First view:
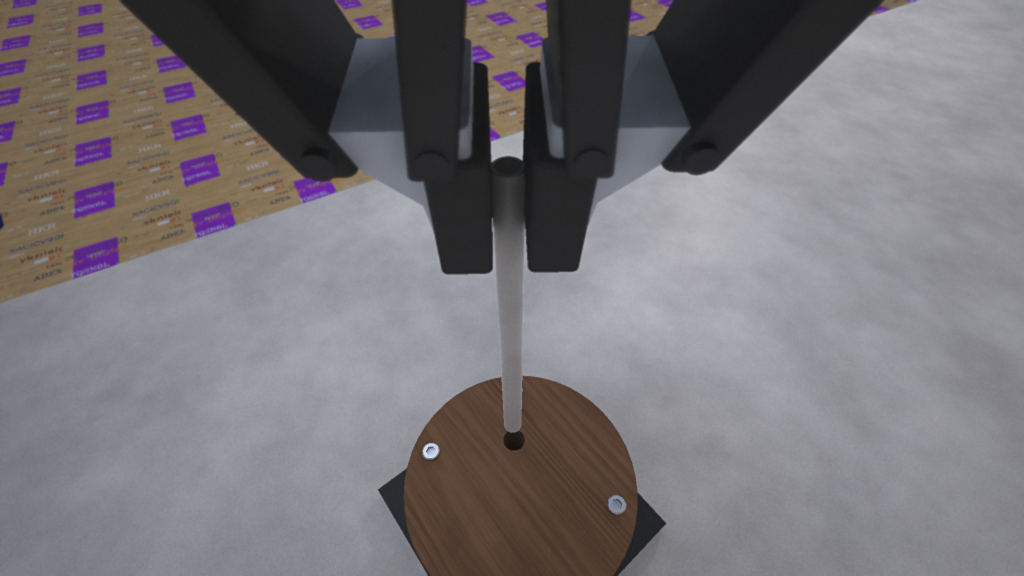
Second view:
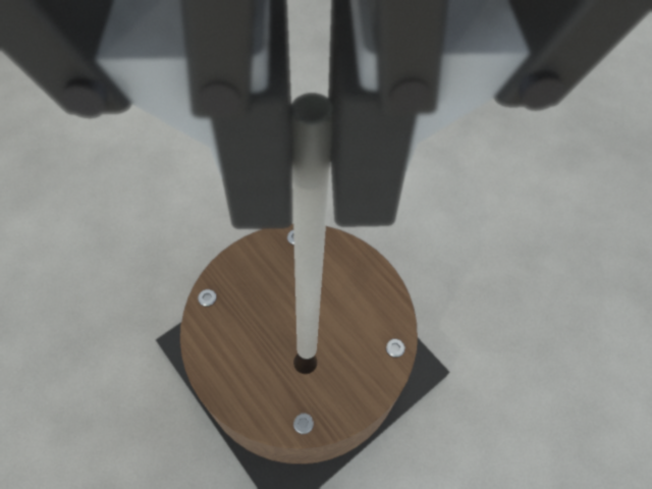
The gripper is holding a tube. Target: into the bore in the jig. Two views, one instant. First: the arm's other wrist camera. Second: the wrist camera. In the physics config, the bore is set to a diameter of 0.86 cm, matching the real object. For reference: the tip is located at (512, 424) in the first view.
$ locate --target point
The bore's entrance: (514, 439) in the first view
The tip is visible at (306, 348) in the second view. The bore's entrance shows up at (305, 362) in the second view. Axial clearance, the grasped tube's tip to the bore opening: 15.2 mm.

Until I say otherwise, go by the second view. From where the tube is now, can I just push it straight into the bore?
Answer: Yes. It's lined up and straight, so slide it straight in.
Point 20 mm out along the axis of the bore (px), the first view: (514, 418)
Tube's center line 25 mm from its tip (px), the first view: (512, 393)
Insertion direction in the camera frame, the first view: [0.00, 0.64, 0.77]
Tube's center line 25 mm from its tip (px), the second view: (307, 321)
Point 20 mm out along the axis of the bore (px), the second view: (305, 344)
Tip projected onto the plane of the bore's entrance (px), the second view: (307, 362)
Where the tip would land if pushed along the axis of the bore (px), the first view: (512, 439)
